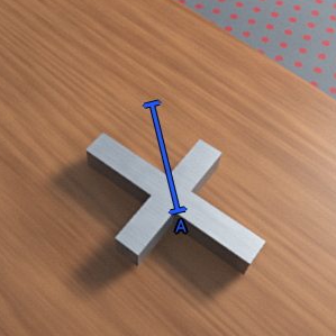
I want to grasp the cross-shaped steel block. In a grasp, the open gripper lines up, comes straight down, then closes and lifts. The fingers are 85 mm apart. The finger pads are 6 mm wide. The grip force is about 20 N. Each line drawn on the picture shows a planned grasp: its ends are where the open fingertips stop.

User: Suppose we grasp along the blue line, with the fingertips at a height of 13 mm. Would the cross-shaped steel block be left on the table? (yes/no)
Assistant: yes
